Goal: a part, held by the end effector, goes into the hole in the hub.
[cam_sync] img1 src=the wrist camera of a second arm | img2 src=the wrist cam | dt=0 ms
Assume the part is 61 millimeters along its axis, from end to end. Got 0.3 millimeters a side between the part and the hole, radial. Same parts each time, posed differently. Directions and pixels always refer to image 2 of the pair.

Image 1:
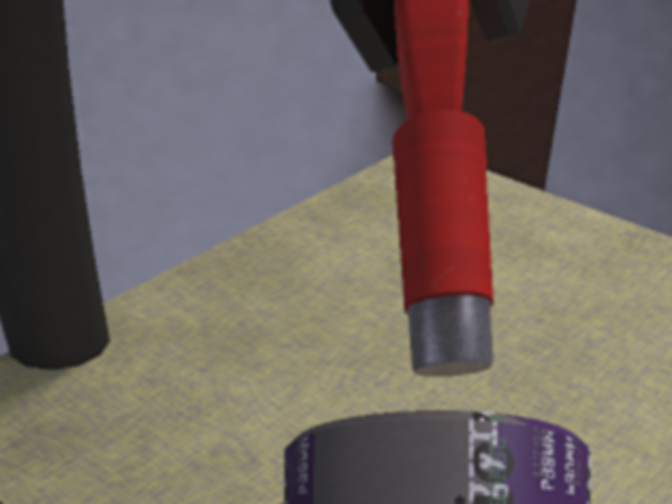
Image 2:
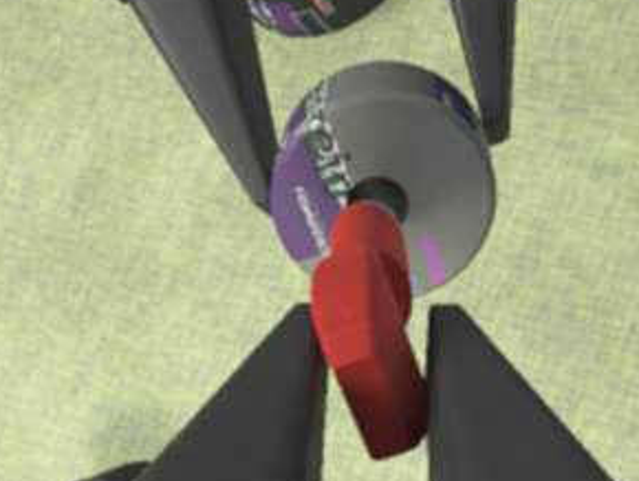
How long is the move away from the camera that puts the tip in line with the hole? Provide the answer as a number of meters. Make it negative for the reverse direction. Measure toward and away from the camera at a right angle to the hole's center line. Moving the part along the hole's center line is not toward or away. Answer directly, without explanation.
0.0003
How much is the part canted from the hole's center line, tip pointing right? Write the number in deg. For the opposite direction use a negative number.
-1

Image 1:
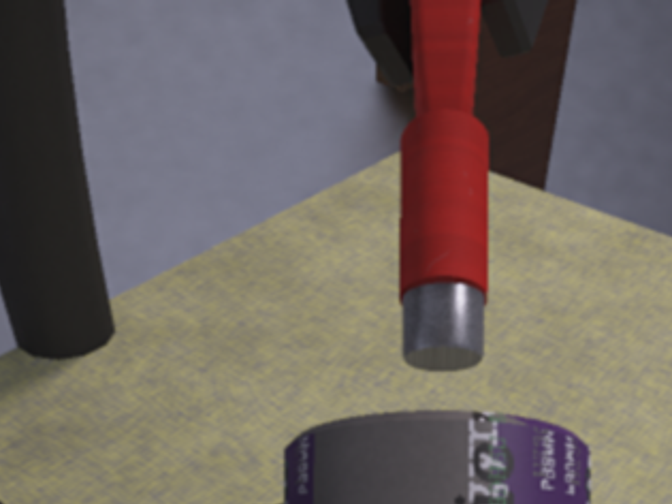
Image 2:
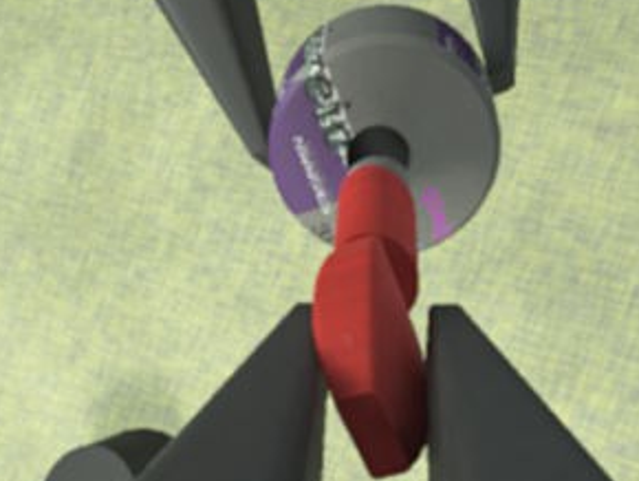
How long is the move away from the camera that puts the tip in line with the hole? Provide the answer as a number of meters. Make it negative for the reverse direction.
0.0002
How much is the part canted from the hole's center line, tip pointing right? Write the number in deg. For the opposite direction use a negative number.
0

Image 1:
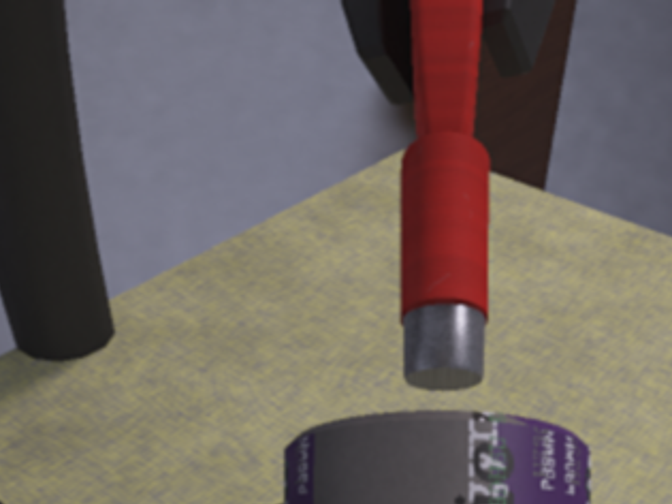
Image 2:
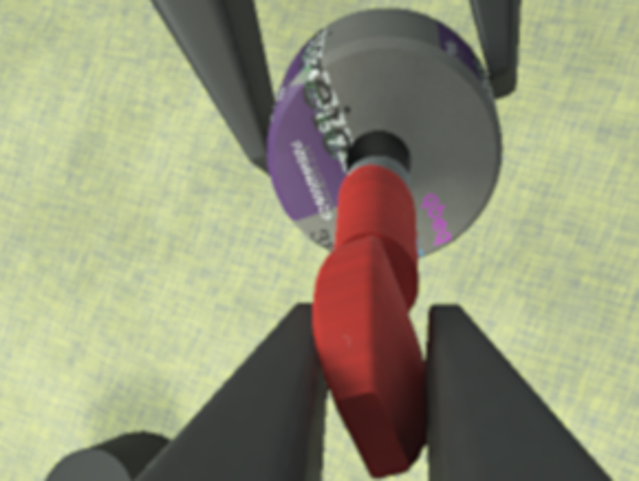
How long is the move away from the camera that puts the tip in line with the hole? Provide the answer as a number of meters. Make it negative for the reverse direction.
0.0000
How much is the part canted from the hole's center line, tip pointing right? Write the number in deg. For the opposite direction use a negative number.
0

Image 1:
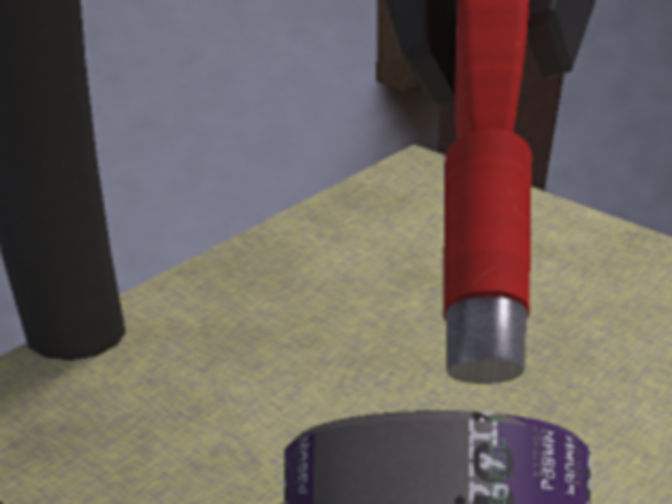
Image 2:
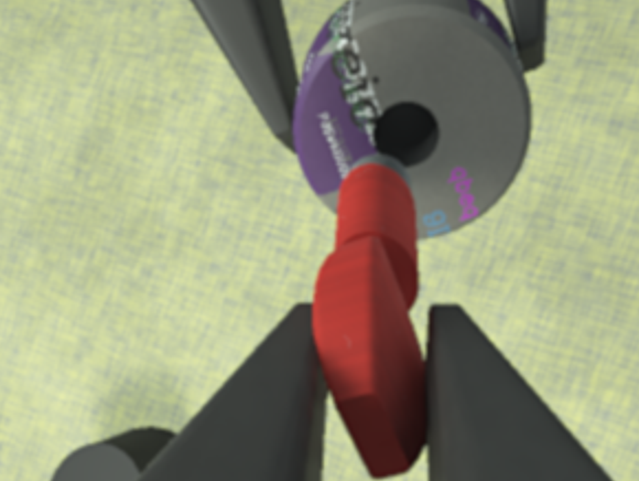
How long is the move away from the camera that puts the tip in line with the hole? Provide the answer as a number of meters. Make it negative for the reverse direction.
-0.0037
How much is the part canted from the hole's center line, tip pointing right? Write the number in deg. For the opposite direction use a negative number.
0
